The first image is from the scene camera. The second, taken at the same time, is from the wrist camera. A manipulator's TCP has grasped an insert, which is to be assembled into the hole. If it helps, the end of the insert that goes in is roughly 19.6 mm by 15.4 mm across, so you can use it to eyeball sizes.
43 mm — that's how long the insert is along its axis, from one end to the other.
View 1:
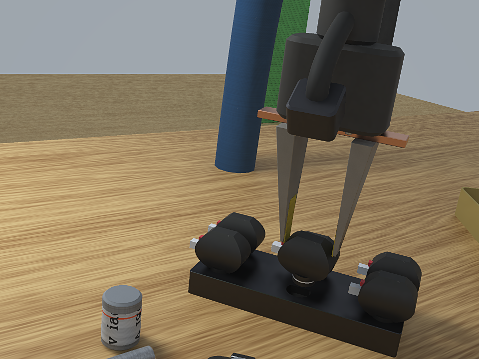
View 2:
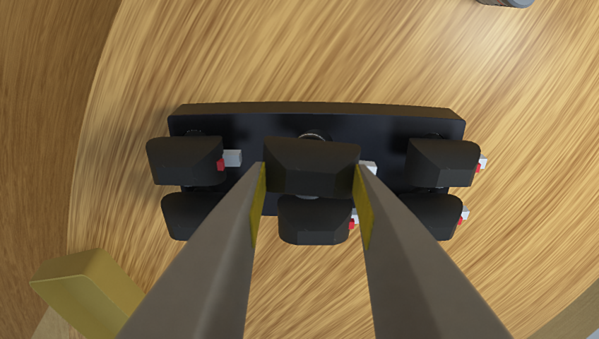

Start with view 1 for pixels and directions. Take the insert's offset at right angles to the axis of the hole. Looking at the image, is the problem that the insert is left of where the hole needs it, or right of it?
It's right of it.
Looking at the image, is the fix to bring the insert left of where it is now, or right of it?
The fix is to bring it left.
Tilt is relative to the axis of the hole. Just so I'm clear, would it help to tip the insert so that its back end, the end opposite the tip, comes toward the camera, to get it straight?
No
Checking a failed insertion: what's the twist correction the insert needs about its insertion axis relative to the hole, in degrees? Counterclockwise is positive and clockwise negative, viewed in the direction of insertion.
4°
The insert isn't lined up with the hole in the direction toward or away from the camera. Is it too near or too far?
Too near
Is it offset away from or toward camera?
Toward
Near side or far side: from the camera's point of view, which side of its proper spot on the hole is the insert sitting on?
Near side
